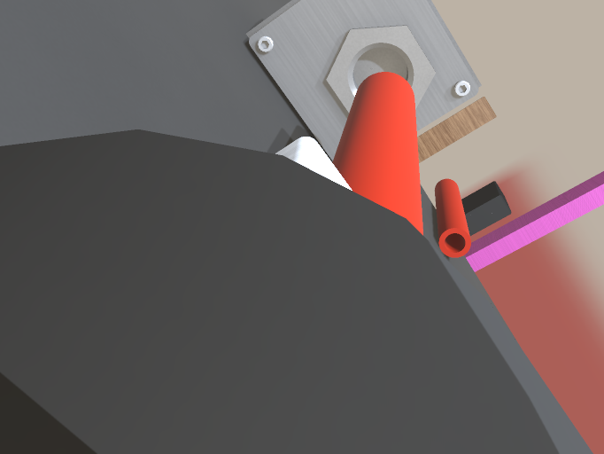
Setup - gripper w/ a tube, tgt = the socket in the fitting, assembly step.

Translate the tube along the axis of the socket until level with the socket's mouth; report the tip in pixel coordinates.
x=382, y=78

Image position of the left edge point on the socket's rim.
x=352, y=76

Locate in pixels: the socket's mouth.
x=380, y=76

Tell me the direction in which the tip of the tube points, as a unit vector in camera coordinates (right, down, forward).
[0.11, -0.38, 0.92]

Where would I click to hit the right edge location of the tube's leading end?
x=414, y=102

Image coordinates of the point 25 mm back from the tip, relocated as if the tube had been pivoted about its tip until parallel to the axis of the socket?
x=386, y=123

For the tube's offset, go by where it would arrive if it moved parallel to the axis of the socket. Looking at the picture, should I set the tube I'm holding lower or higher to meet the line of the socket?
higher

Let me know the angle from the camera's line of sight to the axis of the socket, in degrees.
12

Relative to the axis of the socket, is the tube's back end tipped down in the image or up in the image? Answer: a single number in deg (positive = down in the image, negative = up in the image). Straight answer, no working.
0

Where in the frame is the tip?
x=384, y=101

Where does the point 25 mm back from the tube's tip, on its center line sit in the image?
x=381, y=122

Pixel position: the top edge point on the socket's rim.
x=381, y=48
